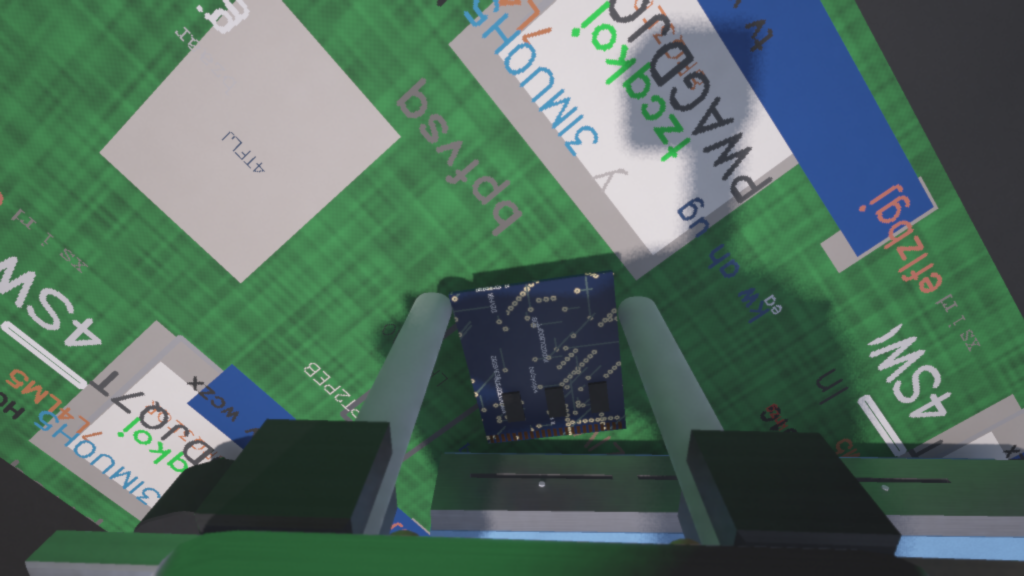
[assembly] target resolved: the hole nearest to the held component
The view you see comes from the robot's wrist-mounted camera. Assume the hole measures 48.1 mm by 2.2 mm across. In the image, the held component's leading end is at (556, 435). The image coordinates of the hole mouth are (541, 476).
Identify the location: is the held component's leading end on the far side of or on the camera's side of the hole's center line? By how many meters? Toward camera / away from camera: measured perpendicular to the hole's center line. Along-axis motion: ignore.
0.0086 m to the far side

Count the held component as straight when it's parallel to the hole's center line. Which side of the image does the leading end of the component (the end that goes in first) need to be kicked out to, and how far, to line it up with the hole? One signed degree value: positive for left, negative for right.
9°

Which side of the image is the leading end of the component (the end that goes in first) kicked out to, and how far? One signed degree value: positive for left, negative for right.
-9°

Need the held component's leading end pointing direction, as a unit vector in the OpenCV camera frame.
[0.17, 0.85, 0.50]

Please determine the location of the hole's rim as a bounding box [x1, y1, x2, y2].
[469, 473, 613, 479]

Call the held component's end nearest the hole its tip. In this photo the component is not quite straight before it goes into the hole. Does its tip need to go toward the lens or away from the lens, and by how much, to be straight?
Toward the lens, 10°

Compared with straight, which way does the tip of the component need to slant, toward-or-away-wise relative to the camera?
Toward the camera

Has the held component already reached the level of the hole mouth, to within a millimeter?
No

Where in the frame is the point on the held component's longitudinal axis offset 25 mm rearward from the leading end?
(546, 379)

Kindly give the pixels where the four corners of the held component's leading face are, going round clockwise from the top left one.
(489, 440), (624, 425), (625, 429), (489, 443)

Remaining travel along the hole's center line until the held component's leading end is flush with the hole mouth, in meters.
0.0107 m

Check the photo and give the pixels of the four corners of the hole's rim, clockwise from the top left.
(470, 473), (612, 474), (613, 479), (469, 477)

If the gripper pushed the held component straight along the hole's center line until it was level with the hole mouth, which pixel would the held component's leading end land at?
(555, 460)

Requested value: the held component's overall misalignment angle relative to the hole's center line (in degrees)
13
